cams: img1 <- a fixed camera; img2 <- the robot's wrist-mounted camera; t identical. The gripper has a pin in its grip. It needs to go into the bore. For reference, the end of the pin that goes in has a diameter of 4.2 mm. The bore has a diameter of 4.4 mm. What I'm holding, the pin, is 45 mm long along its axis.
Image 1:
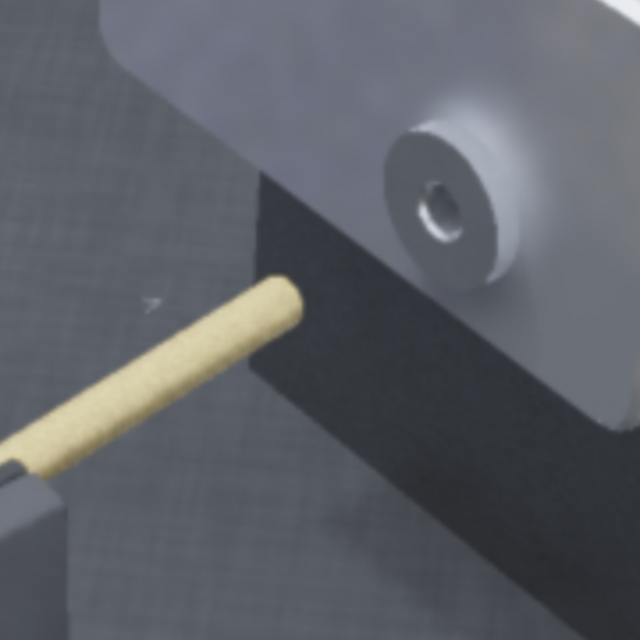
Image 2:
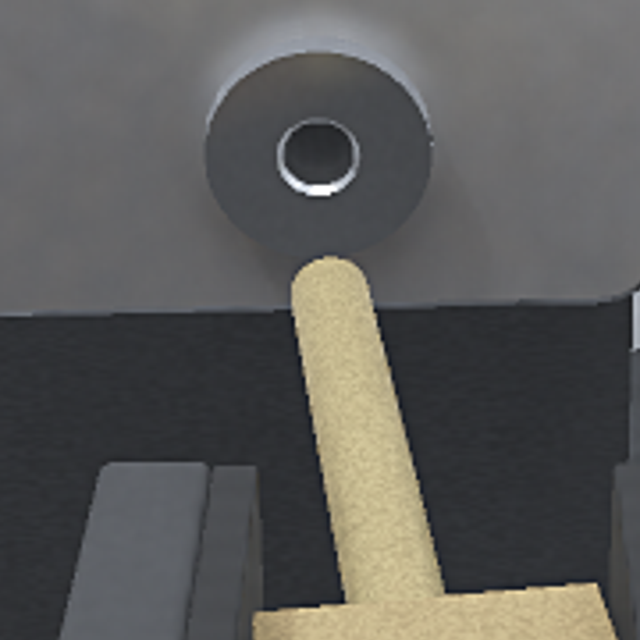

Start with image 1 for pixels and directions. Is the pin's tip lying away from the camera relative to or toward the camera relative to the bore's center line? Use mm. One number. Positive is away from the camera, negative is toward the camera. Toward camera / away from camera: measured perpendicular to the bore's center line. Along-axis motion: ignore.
-0.5
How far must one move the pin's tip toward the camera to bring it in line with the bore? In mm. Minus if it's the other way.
-0.5
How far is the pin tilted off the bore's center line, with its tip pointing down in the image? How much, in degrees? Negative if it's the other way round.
-3
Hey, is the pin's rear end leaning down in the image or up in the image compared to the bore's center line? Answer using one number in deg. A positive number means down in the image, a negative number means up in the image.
+3
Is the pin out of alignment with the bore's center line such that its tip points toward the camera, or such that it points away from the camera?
away
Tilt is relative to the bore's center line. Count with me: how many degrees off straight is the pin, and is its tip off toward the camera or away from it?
5 degrees, away from the camera.
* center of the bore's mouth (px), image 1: [439, 211]
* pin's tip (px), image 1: [286, 299]
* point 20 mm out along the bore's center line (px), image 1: [255, 307]
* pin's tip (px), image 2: [328, 290]
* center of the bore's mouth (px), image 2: [318, 156]
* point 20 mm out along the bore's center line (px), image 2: [315, 313]
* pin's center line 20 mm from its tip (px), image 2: [370, 483]
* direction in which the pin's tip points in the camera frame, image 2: [-0.14, -0.35, 0.93]
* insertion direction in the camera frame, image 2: [-0.04, -0.37, 0.93]
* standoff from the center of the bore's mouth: 17.4 mm
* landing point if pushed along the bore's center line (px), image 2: [329, 156]
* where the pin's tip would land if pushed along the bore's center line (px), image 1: [445, 215]
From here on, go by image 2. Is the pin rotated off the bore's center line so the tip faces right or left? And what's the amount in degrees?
6° left
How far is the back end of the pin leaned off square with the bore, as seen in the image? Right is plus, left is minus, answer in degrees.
6°
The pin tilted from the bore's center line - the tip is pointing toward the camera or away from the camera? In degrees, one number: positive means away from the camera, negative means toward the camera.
+1
